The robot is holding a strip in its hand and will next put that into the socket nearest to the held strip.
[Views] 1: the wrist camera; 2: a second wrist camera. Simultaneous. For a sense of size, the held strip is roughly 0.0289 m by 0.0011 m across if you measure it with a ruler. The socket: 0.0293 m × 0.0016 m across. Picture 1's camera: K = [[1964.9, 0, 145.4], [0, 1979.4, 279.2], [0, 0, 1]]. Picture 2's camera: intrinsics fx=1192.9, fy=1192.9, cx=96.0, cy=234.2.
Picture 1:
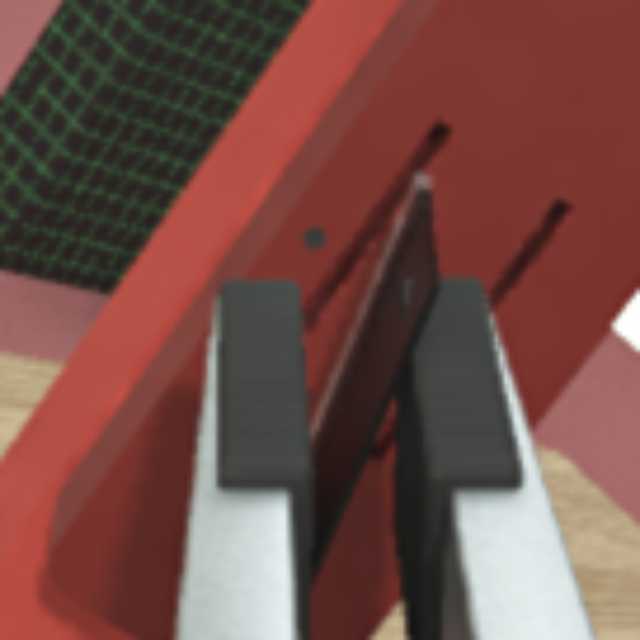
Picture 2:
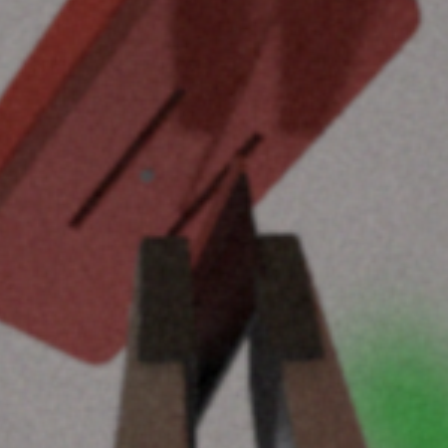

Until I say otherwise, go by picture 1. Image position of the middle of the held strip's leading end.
(359, 327)

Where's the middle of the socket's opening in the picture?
(350, 259)

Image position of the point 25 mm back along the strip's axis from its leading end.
(360, 451)

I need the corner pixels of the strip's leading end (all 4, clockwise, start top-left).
(416, 173), (429, 177), (305, 473), (293, 469)

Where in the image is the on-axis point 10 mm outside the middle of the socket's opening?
(361, 297)

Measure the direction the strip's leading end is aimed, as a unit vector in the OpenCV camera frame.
[0.10, -0.33, 0.94]

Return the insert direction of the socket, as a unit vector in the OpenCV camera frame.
[0.00, -0.33, 0.94]

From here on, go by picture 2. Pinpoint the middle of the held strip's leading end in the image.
(200, 237)

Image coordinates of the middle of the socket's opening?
(199, 203)

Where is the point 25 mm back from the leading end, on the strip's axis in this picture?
(219, 365)

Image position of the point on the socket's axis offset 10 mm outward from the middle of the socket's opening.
(198, 247)

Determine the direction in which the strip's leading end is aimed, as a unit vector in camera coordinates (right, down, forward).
[-0.02, -0.63, 0.78]

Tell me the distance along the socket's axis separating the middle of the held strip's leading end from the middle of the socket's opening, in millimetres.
10.8 mm

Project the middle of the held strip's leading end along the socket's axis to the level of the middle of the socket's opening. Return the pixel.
(201, 190)

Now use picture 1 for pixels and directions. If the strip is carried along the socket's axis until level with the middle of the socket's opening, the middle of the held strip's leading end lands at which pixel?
(347, 285)

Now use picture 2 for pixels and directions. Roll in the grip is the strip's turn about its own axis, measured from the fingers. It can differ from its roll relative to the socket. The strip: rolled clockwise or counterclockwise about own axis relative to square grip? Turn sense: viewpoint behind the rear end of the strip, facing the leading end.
clockwise

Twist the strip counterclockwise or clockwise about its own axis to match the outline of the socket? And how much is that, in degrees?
clockwise, 14 degrees

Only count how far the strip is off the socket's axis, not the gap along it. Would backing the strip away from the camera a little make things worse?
No

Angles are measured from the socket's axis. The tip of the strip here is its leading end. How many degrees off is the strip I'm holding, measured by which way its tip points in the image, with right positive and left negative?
-6°

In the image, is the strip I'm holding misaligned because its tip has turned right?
No
